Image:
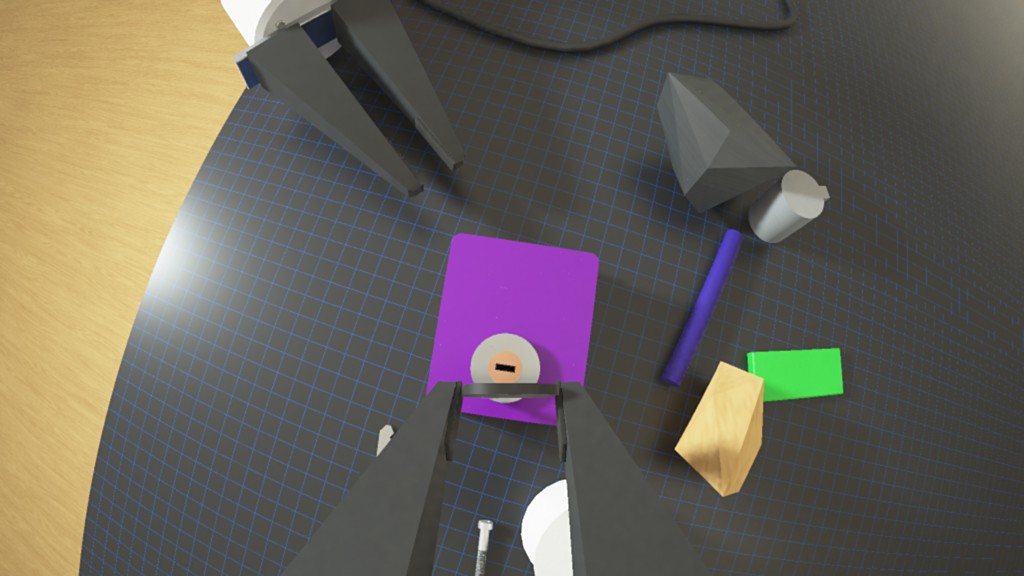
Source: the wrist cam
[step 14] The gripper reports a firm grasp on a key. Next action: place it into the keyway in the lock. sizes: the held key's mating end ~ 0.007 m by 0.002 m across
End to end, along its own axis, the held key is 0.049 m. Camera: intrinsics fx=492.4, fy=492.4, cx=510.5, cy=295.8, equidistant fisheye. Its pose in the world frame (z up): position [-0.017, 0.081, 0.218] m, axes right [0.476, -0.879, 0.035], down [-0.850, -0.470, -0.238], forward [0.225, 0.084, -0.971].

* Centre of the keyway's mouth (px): (505, 368)
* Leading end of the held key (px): (489, 396)
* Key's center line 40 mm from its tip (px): (512, 390)
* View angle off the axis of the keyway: 1°
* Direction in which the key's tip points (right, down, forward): [-0.20, 0.24, 0.95]
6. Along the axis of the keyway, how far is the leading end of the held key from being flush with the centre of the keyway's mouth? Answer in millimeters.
Can't tell exactly when looking along the axis: roughly 0 to 16 mm. A look from the side would help.
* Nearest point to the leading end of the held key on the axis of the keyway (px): (505, 367)
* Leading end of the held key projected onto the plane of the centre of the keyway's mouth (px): (489, 395)
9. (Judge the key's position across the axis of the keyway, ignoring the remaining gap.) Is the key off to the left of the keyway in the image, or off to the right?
It's off to the left.
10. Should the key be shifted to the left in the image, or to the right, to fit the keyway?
It should be shifted to the right.
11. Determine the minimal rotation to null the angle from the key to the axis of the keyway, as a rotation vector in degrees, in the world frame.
[-7, -9, -1]
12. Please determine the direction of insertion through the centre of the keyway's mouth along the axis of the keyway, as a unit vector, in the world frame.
[0.07, 0.03, -1.00]
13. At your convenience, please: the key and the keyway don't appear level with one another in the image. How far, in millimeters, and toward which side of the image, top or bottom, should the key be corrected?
Toward the top, 10.5 mm
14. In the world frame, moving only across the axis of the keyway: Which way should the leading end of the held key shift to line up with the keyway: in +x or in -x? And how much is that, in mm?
+x, 11.9 mm
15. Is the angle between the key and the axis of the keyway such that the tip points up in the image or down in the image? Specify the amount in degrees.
Down, 5°
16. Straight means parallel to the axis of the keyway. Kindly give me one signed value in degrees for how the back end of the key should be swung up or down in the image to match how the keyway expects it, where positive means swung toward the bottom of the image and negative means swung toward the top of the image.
+5°
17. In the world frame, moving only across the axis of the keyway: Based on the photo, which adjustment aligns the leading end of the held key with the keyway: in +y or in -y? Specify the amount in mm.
-y, 0.1 mm
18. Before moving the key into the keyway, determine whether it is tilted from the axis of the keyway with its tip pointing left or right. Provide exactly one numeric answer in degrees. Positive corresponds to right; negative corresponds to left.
-10
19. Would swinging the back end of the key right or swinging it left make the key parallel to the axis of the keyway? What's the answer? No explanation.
Left
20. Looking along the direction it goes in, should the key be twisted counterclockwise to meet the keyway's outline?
No.
